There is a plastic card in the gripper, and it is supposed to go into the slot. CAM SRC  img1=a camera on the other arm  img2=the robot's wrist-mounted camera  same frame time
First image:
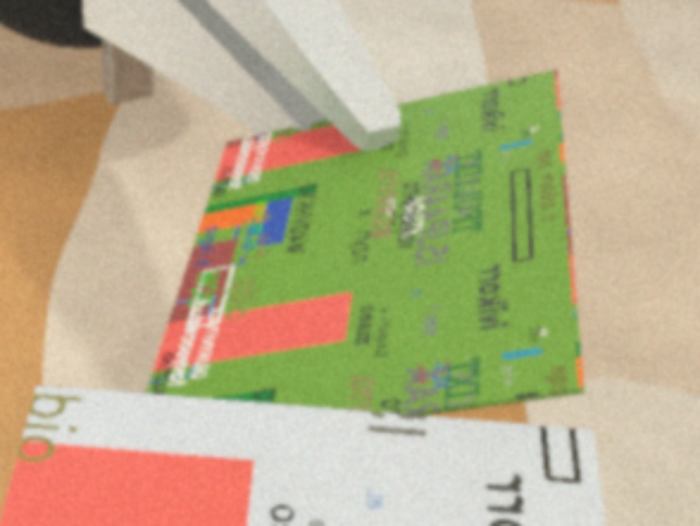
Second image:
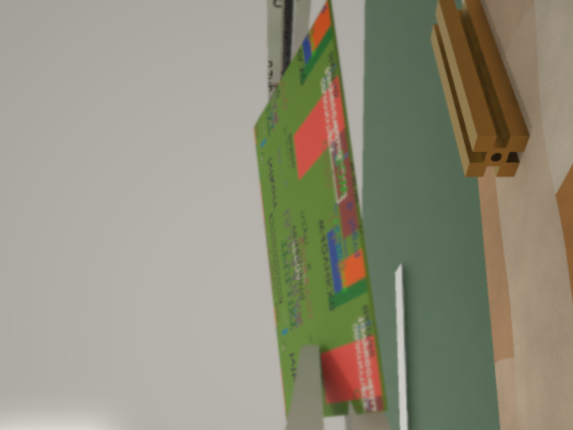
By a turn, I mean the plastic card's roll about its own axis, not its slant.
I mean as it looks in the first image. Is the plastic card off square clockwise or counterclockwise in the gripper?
counterclockwise
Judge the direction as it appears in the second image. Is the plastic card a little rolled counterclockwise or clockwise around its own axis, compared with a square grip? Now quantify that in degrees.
19 degrees clockwise
